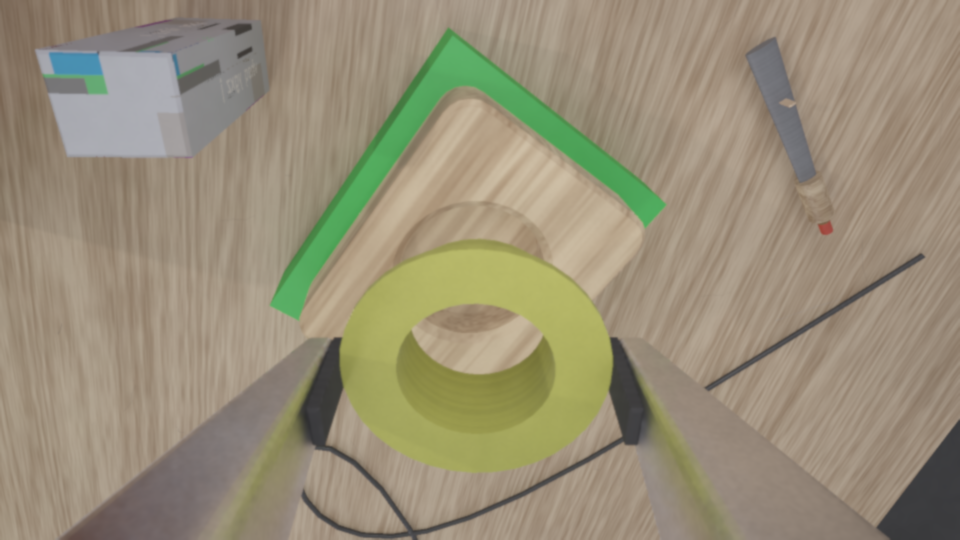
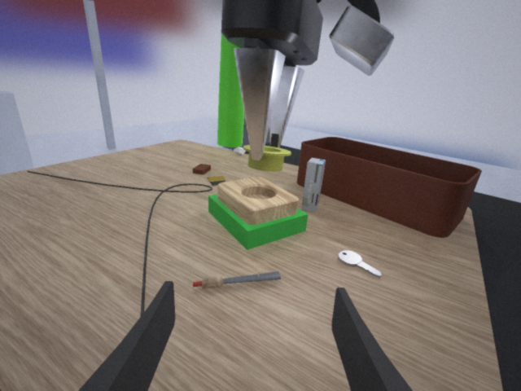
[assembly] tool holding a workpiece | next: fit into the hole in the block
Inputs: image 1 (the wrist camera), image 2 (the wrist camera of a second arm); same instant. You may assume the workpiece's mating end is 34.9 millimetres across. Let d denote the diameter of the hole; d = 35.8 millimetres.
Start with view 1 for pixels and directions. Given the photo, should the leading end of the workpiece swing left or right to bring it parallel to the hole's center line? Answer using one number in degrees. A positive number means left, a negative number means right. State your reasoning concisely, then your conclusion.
Leading end at [477, 318]
10 mm back along its center line: [476, 346]
If it were straight, that would be at [483, 347]
The difference has a component of 6.0 px left
At about 5.38 px/mm, that's 6.0 / 5.38 = 1.1 mm
Its tail end leans asin(1.1 / 10) = 6° that way, so its leading end points right
Answer: 6

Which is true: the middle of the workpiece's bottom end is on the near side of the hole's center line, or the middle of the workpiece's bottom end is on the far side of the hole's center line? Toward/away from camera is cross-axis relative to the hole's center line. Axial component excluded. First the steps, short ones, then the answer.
View 1: leading end at [477, 318], hole at [473, 277]
View 2: leading end at [265, 167], hole at [258, 191]
Let g be the gap along the axis, d the offset away from view 1's camera, and s the offset to the right in view 1
s ≈ -0.7 mm
In view 1 it looks 8.3 mm out along the axis: 0.49 g + 0.87 d = 8.3
In view 2 it looks 24.1 mm out along the axis: 0.92 g + 0.07 d - 0.38 s = 24.1
Solving: g = 26.3 mm, d = -5.3 mm
Answer: Near side

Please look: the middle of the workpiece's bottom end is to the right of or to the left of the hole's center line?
Left

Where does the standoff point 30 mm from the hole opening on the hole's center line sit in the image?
[486, 348]

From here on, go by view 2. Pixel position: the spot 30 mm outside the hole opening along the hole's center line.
[260, 163]

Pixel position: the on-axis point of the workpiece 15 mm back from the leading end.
[266, 152]

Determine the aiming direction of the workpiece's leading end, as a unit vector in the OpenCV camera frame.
[-0.12, 0.95, 0.30]

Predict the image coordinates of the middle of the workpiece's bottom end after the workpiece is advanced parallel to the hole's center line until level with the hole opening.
[263, 191]

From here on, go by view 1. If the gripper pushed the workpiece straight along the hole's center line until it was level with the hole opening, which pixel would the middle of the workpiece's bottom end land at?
[467, 259]

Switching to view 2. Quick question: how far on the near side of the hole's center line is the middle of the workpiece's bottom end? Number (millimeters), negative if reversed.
0.2

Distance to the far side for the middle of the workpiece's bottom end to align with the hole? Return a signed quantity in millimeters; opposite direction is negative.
0.2
